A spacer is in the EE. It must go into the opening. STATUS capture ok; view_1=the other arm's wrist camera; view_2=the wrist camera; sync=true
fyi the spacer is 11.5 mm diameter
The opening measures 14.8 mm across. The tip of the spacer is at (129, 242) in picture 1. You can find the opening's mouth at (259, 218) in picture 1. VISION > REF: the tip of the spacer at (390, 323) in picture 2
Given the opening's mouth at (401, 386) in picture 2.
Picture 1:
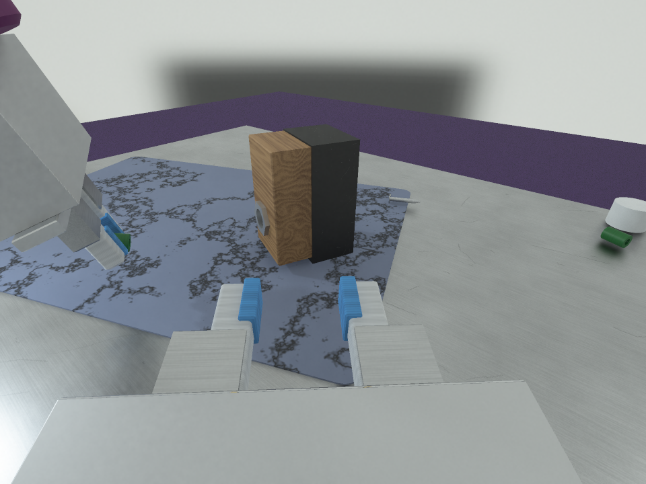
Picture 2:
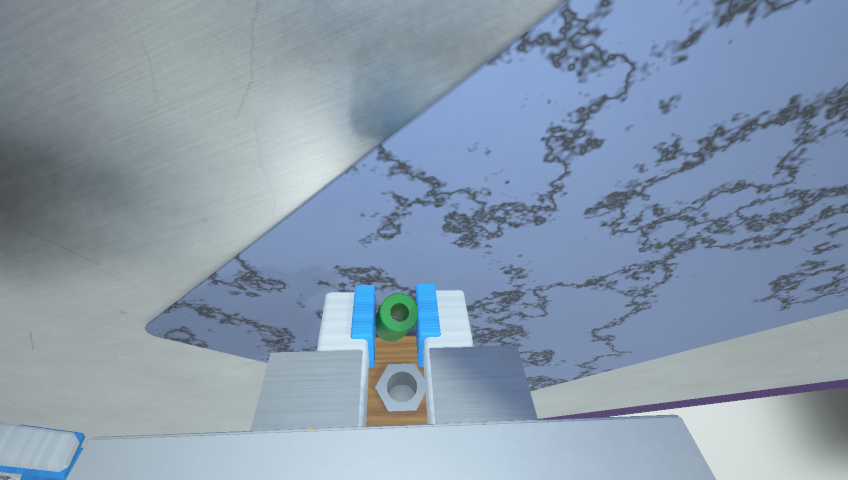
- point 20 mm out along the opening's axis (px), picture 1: (232, 224)
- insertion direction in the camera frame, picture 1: [0.89, -0.23, 0.39]
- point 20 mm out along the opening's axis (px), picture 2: (402, 373)
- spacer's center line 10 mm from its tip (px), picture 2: (395, 317)
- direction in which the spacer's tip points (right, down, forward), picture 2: [-0.21, 0.36, 0.91]
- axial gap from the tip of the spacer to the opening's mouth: 85.6 mm
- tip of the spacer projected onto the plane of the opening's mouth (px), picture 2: (393, 395)
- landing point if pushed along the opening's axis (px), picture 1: (261, 215)
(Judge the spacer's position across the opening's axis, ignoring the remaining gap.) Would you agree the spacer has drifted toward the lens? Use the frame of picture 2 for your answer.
Yes
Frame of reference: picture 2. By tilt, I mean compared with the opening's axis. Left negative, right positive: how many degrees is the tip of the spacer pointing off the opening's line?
-9°
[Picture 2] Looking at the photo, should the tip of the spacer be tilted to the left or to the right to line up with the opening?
To the right.
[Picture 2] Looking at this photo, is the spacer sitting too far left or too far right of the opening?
It's sitting too far left.
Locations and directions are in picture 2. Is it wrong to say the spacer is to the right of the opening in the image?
Yes
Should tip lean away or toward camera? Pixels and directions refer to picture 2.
toward
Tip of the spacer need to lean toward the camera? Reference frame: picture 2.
Yes
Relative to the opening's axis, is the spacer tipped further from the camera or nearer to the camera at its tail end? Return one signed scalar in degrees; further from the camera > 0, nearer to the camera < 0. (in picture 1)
+2
